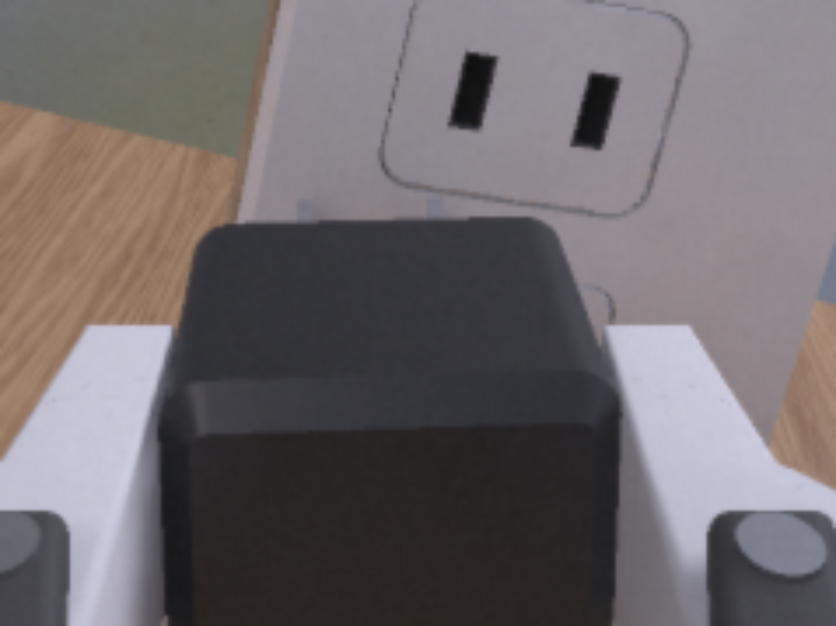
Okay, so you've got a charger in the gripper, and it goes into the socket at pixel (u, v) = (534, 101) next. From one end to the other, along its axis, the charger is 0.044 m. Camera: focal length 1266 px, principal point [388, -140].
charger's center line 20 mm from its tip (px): [378, 339]
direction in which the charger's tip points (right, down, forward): [-0.05, -0.19, 0.98]
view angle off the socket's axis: 27°
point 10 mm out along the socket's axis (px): [556, 148]
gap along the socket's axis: 1.8 mm
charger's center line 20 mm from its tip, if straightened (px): [386, 350]

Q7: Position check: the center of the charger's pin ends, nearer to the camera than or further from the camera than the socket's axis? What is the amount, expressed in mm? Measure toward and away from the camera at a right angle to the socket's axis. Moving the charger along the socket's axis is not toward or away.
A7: 7.3 mm further

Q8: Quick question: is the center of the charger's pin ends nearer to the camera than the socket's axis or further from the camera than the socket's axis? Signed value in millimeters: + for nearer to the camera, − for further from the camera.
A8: -7.3

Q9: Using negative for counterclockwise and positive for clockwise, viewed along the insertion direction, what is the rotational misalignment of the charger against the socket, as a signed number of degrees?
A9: -12°

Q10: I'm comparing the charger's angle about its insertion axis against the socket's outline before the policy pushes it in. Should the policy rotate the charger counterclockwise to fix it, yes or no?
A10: No.

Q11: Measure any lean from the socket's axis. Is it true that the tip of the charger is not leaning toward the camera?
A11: Yes

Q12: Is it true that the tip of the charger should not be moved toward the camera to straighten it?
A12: No
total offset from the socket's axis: 20.4 mm
